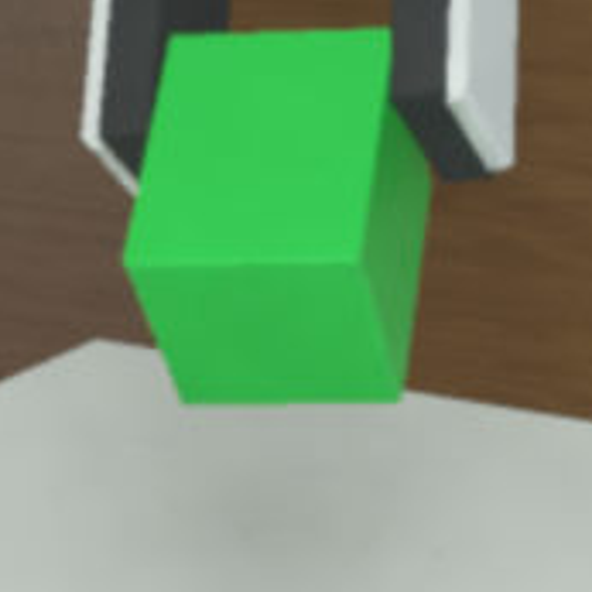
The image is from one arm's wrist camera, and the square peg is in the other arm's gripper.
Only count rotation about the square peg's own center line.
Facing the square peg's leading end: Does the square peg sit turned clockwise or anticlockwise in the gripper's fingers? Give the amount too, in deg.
8° clockwise
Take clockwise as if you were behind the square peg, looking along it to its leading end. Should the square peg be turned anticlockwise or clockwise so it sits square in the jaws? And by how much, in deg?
8° clockwise
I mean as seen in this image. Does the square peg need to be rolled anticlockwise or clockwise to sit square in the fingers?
anticlockwise
